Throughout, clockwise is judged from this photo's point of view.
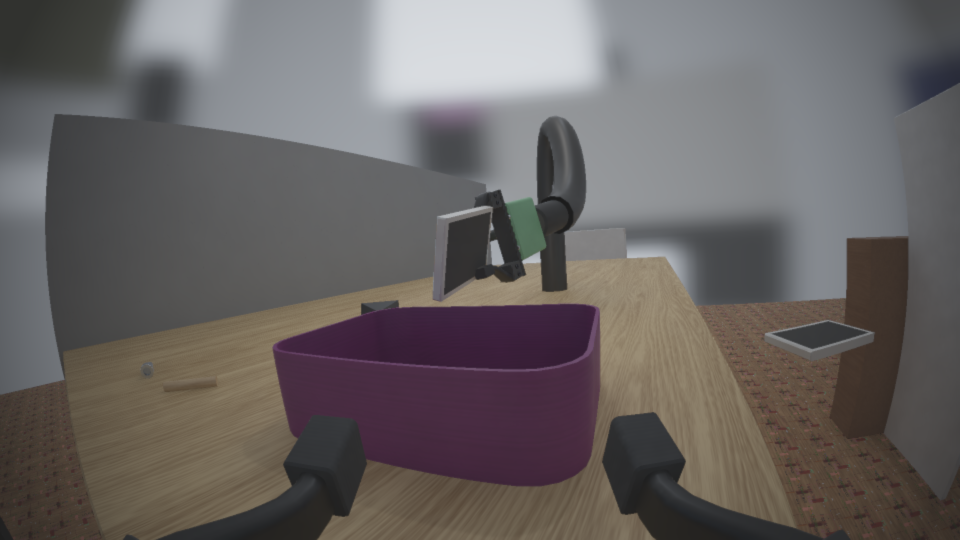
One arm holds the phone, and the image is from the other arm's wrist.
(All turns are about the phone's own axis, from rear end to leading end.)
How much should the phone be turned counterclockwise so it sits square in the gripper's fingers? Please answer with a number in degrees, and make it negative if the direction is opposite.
+24
